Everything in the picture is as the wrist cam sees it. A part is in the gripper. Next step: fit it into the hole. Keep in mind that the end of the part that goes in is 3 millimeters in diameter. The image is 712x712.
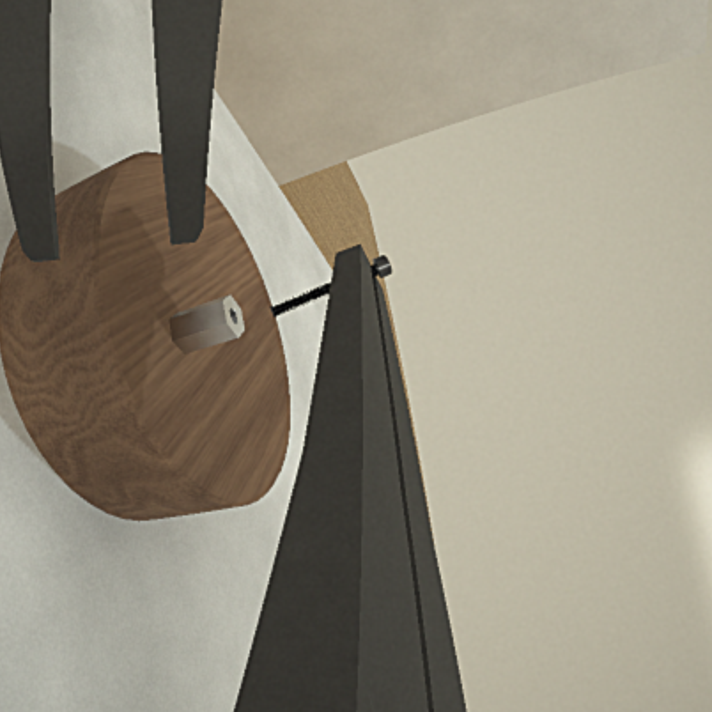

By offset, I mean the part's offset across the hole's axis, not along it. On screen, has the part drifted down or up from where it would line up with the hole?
Down
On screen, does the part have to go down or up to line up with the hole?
Up
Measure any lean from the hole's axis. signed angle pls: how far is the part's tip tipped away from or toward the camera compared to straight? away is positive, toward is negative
-17°
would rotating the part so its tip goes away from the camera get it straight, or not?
yes
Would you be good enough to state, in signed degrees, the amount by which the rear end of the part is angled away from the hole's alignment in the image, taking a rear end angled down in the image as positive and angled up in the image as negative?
-5°
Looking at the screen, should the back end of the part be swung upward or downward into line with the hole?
downward
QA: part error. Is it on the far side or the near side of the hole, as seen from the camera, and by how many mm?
Far side, 2 mm
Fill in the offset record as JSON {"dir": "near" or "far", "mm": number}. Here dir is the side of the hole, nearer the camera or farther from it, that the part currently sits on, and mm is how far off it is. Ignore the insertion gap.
{"dir": "far", "mm": 2}
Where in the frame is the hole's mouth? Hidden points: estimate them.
(234, 315)
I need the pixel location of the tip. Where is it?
(271, 312)
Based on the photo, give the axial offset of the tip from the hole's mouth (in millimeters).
8 mm
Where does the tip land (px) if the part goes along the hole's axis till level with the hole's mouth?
(239, 322)
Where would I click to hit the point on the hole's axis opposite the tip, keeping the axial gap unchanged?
(266, 305)
